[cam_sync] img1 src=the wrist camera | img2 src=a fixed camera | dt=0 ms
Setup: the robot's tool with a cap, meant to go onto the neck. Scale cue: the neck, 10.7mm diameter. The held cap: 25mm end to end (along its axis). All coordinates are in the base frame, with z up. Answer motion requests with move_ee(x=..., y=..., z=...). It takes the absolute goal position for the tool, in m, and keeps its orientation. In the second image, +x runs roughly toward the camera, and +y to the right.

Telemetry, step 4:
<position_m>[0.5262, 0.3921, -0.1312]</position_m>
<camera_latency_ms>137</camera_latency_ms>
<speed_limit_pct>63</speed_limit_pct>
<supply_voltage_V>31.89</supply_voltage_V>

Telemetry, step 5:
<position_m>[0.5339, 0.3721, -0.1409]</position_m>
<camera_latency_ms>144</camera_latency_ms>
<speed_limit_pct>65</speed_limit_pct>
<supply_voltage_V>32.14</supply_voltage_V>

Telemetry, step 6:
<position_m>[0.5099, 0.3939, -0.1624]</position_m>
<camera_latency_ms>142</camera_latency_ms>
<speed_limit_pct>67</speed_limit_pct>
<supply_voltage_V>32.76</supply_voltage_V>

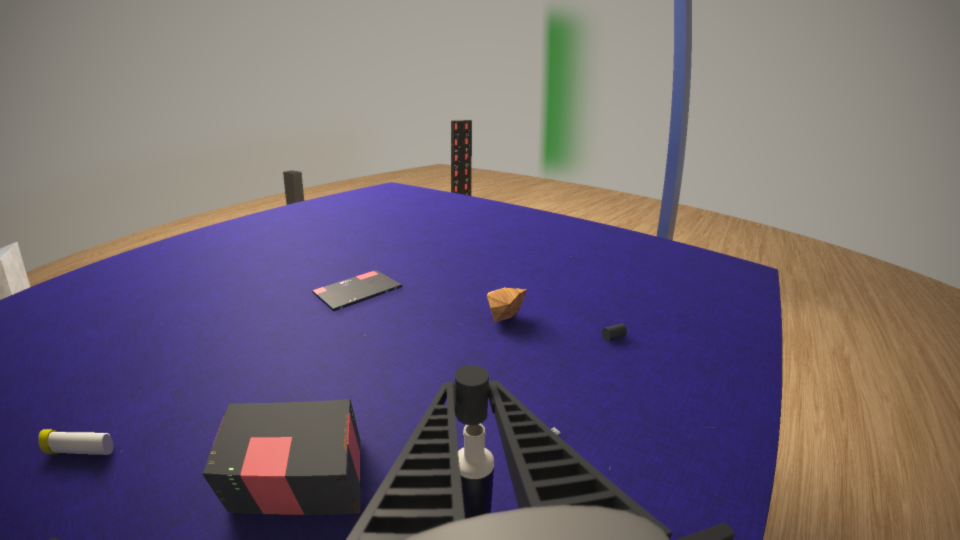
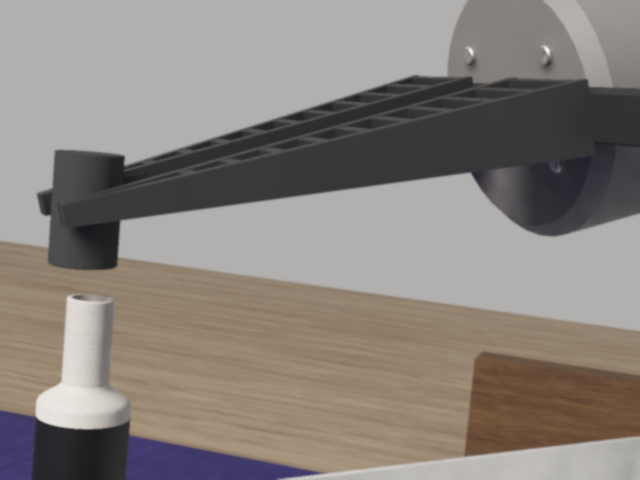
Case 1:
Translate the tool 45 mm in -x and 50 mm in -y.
move_ee(x=0.4649, y=0.3439, z=-0.1624)
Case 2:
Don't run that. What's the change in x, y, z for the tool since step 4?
[-0.0163, 0.0018, -0.0312]
